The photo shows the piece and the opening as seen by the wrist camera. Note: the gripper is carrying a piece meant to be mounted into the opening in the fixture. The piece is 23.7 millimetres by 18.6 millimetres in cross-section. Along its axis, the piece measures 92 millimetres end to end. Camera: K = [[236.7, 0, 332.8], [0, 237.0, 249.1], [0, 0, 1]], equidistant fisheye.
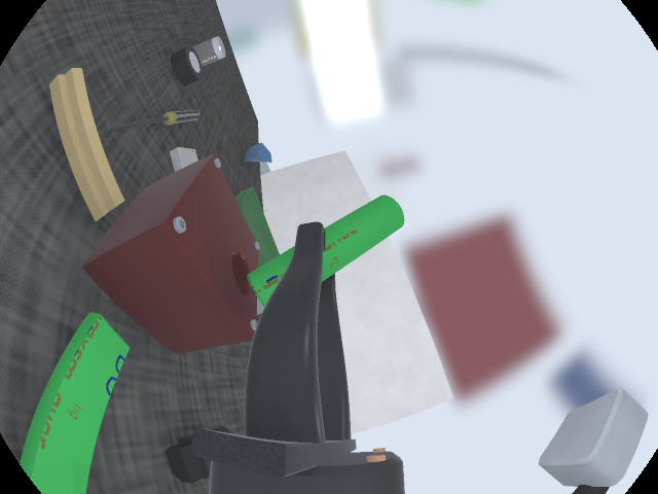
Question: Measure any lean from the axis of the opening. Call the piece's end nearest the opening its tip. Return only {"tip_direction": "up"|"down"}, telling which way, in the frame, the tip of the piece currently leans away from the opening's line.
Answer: {"tip_direction": "down"}
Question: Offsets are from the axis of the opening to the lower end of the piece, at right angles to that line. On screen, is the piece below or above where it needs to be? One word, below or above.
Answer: below
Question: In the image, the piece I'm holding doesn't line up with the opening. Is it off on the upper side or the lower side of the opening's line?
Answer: lower
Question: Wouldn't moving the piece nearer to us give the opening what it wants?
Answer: No
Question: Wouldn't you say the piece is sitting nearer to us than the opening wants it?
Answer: Yes
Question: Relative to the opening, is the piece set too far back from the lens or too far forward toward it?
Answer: Too far forward toward the lens, 13.7 mm.
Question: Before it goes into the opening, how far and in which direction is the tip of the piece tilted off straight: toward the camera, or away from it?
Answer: 18° toward the camera
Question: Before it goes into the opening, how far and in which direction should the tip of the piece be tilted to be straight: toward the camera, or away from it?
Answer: 18° away from the camera
